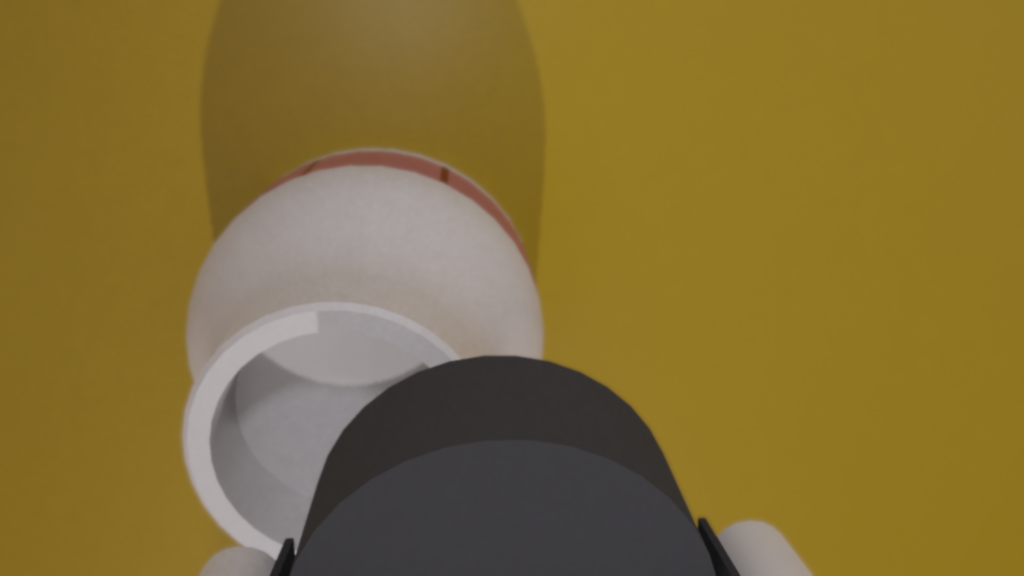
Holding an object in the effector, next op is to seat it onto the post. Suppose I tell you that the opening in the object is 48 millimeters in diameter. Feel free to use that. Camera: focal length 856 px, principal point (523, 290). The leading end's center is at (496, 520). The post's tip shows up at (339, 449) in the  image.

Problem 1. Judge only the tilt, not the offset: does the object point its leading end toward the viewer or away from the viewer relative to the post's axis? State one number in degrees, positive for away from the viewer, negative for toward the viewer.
0
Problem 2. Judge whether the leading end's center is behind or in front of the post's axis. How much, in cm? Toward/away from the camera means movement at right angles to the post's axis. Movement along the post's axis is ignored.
behind, 0.31 cm
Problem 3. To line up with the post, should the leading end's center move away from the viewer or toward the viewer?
toward
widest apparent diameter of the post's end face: 300 px
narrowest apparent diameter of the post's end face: 263 px
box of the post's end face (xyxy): [187, 310, 487, 575]
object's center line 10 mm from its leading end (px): (499, 563)
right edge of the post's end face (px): (486, 461)
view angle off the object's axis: 33°
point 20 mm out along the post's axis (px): (318, 524)
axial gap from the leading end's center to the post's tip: 1.14 cm
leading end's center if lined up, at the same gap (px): (328, 489)
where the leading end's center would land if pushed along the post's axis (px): (493, 479)
